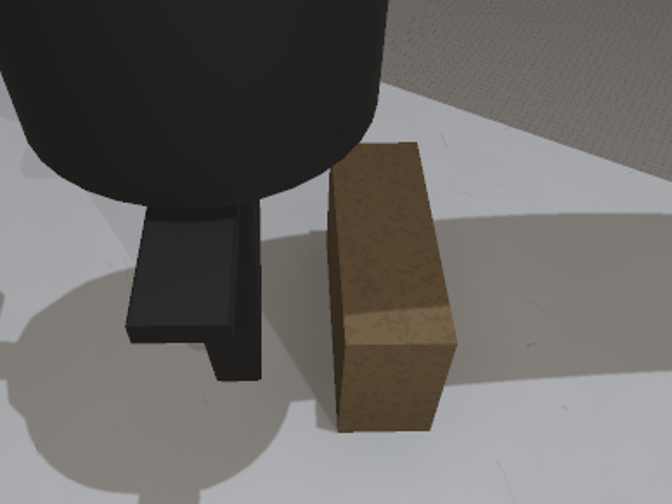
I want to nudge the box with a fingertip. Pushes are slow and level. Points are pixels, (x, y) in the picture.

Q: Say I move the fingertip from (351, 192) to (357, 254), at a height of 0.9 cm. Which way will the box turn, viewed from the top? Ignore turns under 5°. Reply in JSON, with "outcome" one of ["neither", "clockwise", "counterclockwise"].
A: {"outcome": "neither"}
